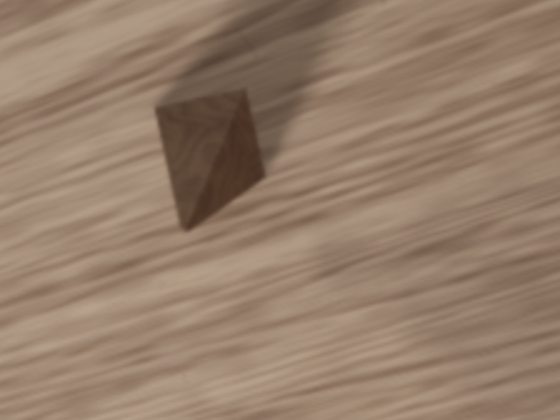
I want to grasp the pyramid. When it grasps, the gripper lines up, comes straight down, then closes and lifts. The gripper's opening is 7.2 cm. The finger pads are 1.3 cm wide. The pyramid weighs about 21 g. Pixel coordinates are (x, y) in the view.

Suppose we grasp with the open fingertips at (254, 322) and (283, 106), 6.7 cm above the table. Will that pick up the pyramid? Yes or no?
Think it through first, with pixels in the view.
Way in: clear.
Between the pads: nothing. They close 1.3 cm to the side of it.
Answer: No
